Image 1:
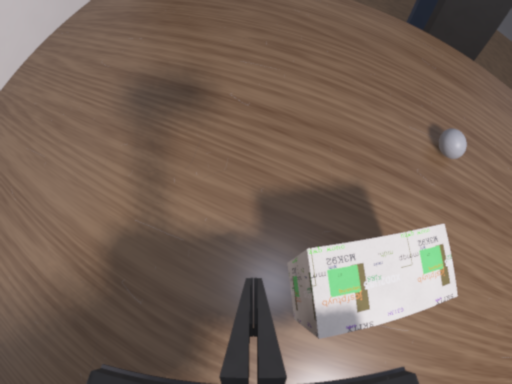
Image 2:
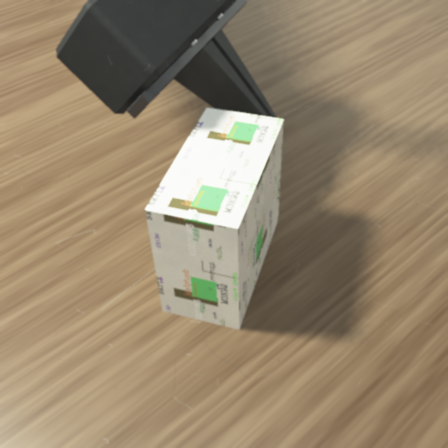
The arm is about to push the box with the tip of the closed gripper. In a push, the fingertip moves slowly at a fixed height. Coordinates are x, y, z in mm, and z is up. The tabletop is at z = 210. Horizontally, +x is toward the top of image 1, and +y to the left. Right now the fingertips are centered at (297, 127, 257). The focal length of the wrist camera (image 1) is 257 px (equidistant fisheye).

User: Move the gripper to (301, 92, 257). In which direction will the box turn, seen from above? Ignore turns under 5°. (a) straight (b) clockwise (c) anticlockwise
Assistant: a

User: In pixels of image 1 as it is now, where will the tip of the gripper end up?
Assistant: (315, 277)
